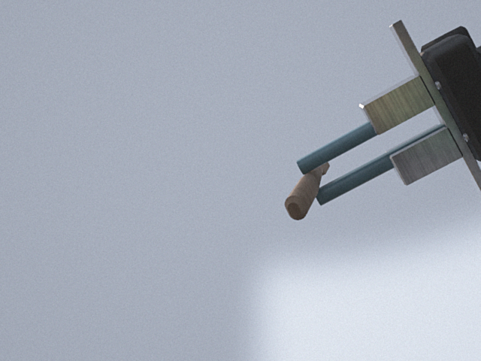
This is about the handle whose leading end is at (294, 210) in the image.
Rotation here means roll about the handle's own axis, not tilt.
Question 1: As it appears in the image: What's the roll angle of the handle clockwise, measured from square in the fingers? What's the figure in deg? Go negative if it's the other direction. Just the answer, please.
+4
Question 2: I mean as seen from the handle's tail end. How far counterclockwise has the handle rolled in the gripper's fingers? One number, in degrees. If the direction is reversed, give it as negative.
+4
